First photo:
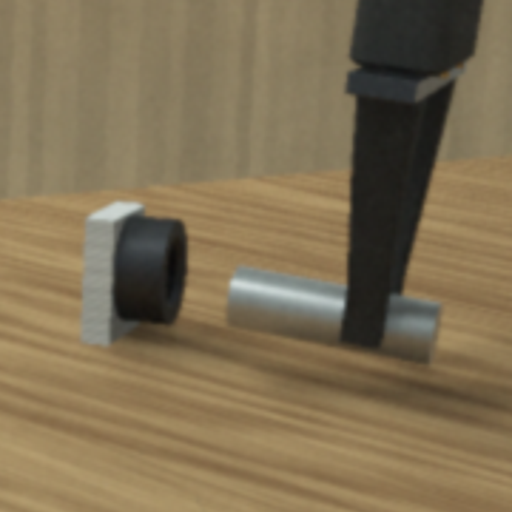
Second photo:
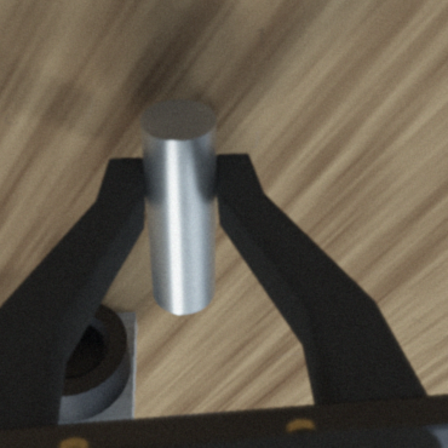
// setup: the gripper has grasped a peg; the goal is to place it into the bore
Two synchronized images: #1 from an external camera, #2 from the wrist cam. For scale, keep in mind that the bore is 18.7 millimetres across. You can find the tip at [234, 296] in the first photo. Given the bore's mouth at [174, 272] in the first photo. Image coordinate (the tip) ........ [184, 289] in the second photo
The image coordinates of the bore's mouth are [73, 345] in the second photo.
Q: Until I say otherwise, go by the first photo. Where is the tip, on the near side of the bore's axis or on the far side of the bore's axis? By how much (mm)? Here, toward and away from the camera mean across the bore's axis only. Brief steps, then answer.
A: The first photo: tip at [234, 296], bore at [174, 272]
The second photo: tip at [184, 289], bore at [73, 345]
Let g be the gap along the axis, d the offset away from the first photo's camera, and s the offset downward in the first photo
s ≈ 5.6 mm
In the first photo it looks 17.9 mm out along the axis: 0.97 g + 0.24 d = 17.9
In the second photo it looks 33.4 mm across the axis (right is positive): -0.88 d + 0.47 s = 33.4
Solving: g = 27.1 mm, d = -35.0 mm
Final answer: near side, 35.0 mm
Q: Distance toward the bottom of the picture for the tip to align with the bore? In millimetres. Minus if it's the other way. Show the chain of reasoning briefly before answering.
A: Tip at [234, 296], bore at [174, 272]
Gap along the axis ≈ 27.0 mm
Pushed straight in, it lands at [145, 287]
Its miss has a component of 18.3 px toward the bottom of the picture
Scale that way ≈ 3.29 px/mm
Offset = 18.3 / 3.29 = 5.6 mm
Final answer: -5.6
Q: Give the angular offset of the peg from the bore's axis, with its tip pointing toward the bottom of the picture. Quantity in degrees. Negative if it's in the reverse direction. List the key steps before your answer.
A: Tip at [234, 296]
50 mm back along its center line: [403, 328]
If it were straight, that would be at [405, 312]
The difference has a component of 15.8 px toward the bottom of the picture
At about 3.5 px/mm, that's 15.8 / 3.5 = 4.5 mm
Its rear end leans asin(4.5 / 50) = 5° that way, so its tip points toward the top of the picture
Final answer: -5
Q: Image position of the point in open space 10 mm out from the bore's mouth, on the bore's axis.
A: [206, 275]
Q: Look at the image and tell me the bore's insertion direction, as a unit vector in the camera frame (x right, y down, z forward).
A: [-0.95, -0.10, 0.29]
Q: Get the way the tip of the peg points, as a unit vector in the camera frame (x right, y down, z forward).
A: [-0.94, -0.19, 0.27]
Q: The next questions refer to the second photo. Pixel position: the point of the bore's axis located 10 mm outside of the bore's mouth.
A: [69, 327]
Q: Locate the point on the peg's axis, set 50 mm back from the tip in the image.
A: [179, 150]
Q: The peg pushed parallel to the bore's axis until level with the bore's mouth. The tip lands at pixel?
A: [185, 341]
